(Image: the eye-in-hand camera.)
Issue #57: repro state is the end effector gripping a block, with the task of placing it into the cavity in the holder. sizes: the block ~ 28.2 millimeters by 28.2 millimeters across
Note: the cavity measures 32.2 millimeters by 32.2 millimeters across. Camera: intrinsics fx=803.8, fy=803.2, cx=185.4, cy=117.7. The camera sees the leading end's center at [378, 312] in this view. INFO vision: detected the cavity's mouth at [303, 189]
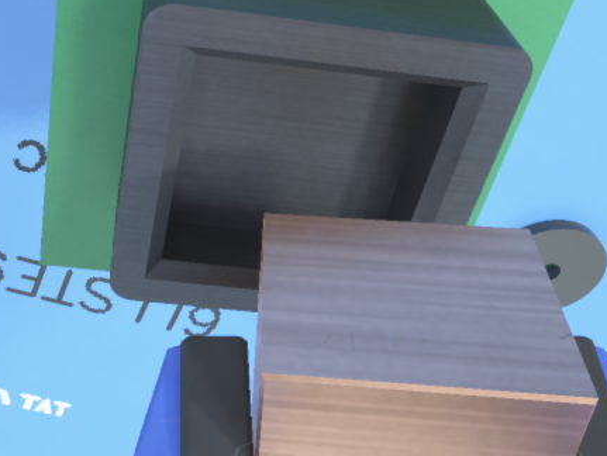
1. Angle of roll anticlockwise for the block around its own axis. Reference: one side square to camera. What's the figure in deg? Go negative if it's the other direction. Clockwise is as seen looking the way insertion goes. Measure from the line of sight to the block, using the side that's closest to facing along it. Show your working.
Across its leading end, its midline runs from [257, 303] to [500, 320]
Square to the camera, that would run from [259, 322] to [503, 300]
So it's rolled about 13° clockwise
So: -13
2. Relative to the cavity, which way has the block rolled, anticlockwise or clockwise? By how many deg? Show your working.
Across its leading end, its midline runs from [257, 303] to [500, 320]
Matched to the cavity, that would run from [260, 291] to [496, 332]
So it's rolled about 8° anticlockwise
So: anticlockwise, 8°
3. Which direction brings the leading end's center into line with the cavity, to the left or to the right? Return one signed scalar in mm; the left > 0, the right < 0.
5.1
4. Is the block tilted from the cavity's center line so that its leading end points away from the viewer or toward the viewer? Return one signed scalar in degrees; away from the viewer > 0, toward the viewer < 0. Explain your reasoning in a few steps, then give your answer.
If it were straight, the block would be seen about 48° from end-on
It's seen about 46° from end-on
Its rear end leans 48 - 46 = 2° toward the viewer, so its leading end points away from the viewer
So: 2
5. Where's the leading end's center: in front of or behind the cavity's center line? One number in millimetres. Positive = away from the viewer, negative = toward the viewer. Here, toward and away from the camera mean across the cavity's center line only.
9.9
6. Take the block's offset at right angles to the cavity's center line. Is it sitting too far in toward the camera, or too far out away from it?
Too far out away from it
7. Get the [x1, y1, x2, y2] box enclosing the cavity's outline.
[160, 62, 467, 292]
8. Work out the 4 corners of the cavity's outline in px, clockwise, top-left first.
[197, 62], [467, 96], [390, 292], [160, 269]
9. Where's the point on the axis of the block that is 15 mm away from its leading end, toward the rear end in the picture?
[393, 419]
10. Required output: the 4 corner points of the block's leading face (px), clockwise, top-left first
[264, 211], [528, 226], [477, 400], [252, 383]
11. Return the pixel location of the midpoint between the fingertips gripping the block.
[379, 353]
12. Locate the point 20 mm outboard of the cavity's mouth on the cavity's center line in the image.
[328, 305]
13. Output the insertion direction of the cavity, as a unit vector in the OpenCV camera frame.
[-0.01, -0.54, 0.84]
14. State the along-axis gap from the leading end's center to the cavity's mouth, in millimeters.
13.3 mm
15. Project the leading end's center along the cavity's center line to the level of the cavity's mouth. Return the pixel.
[356, 237]
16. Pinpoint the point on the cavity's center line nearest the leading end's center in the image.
[319, 261]
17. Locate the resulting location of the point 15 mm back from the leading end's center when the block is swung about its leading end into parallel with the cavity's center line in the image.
[409, 421]
